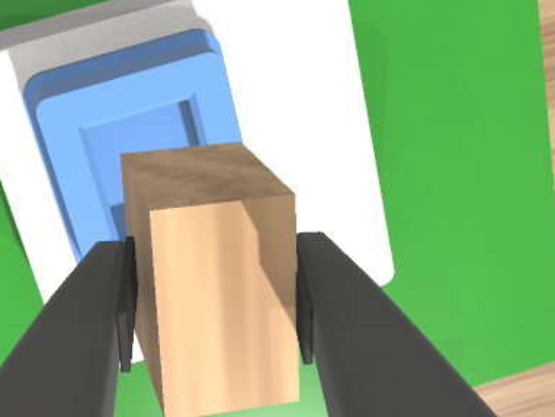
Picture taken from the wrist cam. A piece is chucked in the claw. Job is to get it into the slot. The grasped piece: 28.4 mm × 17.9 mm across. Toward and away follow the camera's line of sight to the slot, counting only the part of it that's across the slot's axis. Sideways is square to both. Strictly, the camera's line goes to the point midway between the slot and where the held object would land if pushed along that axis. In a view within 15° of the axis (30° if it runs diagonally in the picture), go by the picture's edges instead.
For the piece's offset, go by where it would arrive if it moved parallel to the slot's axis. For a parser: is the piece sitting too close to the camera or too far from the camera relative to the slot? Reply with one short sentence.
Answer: It is too close to the camera.
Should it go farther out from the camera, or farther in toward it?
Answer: Farther out from the camera, 5.7 mm.
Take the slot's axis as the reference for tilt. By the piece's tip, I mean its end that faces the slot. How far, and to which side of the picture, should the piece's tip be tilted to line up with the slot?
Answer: 1.8° to the right
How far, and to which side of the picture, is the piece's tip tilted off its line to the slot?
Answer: 1.8° to the left
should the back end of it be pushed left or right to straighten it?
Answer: left
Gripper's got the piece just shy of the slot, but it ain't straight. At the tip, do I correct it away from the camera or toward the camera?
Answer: Toward
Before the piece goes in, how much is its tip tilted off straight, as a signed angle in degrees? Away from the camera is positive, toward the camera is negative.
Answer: +2.1°
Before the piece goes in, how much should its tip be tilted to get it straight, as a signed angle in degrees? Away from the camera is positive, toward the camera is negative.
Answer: -2.1°
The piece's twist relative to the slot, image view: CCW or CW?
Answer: CW
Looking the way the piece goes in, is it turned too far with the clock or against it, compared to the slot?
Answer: With it
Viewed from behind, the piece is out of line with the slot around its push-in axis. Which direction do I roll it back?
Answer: Counterclockwise
